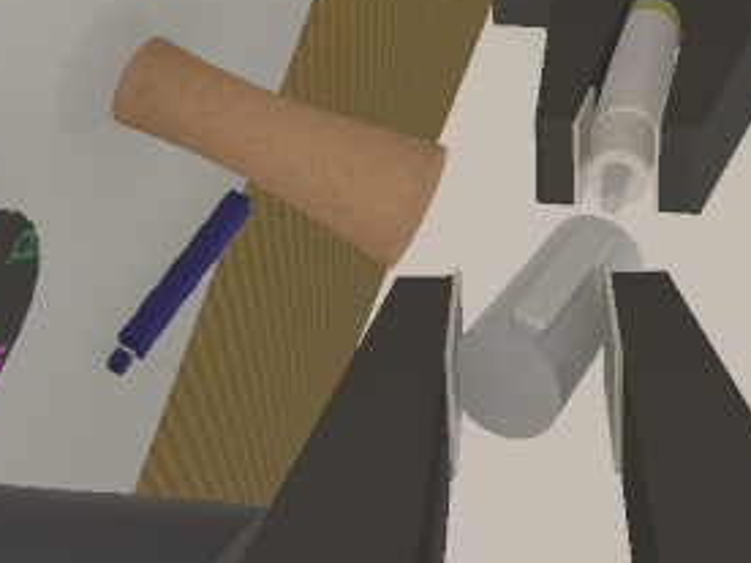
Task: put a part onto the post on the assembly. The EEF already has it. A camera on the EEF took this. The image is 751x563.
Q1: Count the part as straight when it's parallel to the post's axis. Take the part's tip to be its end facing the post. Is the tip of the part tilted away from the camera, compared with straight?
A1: No
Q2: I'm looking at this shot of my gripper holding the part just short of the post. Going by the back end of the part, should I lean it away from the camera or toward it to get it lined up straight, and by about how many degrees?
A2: Toward the camera, 3°
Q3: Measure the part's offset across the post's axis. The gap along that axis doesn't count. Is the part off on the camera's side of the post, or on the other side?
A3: the camera's side
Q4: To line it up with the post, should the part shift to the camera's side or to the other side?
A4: the other side
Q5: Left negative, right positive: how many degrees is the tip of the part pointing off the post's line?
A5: 13°
